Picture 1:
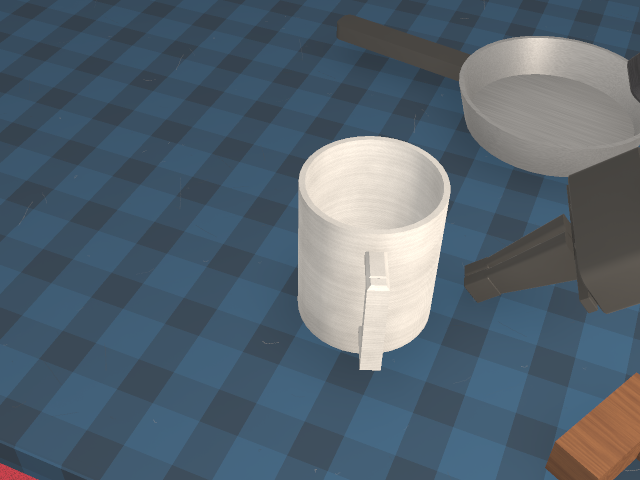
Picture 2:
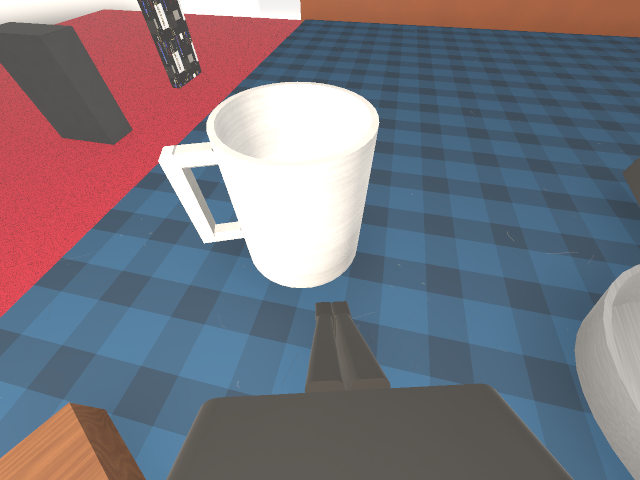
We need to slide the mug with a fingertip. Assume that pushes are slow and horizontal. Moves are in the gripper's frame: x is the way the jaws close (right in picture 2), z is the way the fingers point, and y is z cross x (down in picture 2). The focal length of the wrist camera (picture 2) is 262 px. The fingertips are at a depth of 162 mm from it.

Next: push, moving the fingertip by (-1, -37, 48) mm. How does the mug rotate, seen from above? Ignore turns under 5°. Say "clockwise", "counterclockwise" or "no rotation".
counterclockwise

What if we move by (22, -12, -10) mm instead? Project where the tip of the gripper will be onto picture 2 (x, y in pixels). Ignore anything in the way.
(370, 303)

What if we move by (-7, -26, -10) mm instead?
(319, 282)
